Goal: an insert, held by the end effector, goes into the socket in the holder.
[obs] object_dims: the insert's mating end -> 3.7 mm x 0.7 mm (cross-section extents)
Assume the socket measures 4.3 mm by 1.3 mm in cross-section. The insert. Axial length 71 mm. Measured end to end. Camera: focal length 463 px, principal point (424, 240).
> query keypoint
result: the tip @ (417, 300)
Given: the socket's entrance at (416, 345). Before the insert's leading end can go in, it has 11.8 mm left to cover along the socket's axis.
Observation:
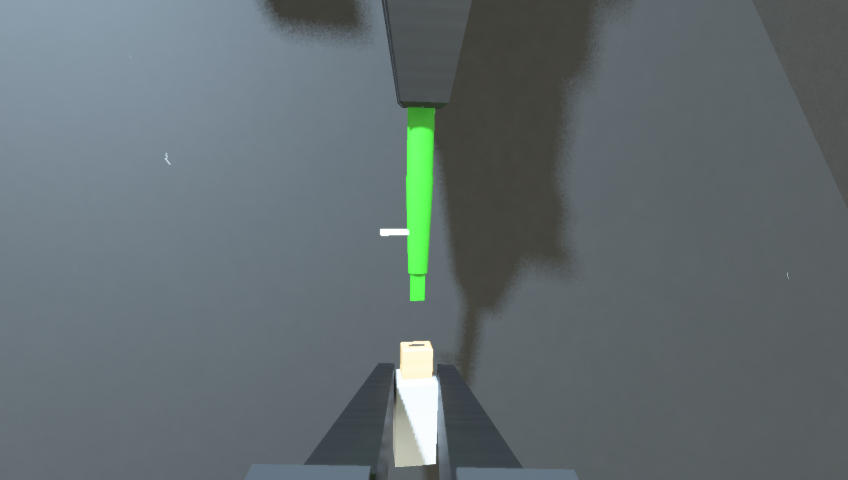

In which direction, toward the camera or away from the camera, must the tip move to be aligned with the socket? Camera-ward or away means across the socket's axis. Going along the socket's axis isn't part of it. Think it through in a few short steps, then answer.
Tip at (417, 300), socket at (416, 345)
Gap along the axis ≈ 11.8 mm
Pushed straight in, it lands at (416, 343)
Its miss has a component of 2.1 px away from the camera
Scale that way ≈ 1.82 px/mm
Offset = 2.1 / 1.82 = 1.2 mm
=> Toward

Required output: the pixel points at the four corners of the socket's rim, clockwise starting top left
(408, 344), (424, 343), (425, 345), (408, 346)

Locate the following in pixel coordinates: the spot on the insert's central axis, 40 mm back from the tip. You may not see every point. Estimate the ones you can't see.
(420, 137)

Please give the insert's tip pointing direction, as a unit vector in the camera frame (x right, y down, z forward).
[-0.02, 0.97, 0.24]

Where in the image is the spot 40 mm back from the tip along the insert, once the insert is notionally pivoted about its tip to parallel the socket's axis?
(421, 137)
